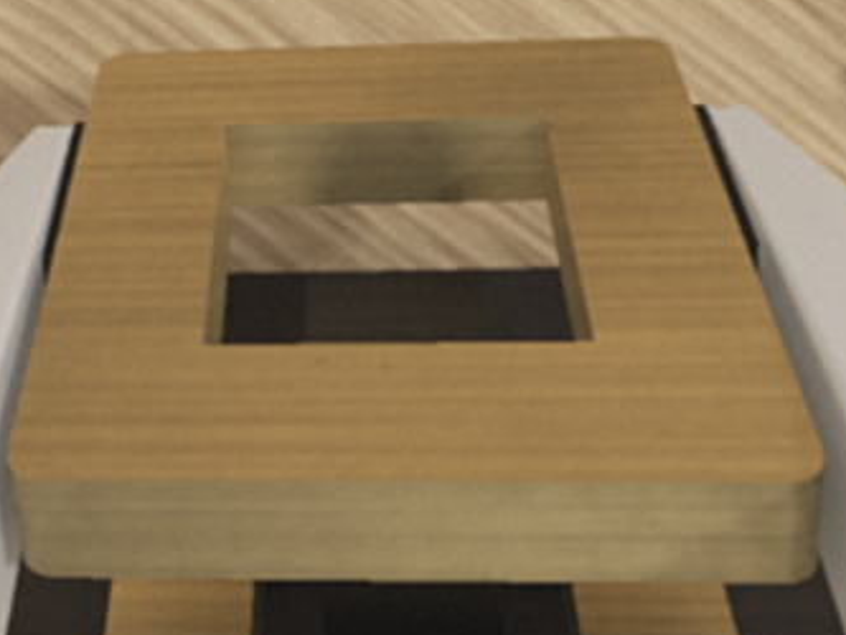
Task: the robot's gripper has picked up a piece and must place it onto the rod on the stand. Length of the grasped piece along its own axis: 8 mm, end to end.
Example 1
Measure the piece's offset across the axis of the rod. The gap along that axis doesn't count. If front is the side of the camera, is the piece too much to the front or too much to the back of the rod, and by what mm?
Too much to the front, 0.9 mm.
